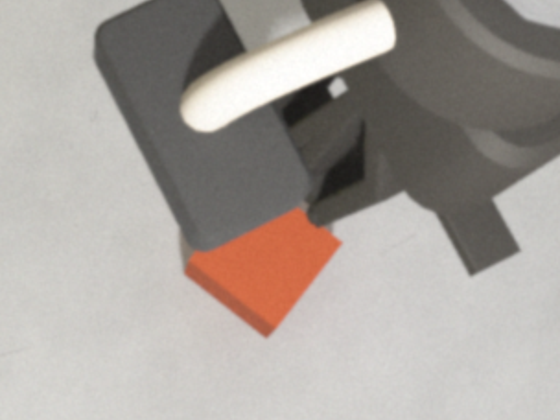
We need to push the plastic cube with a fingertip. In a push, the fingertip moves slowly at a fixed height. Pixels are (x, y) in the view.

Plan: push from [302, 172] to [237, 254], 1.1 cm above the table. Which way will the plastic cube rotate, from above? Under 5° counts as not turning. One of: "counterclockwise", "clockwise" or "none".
counterclockwise
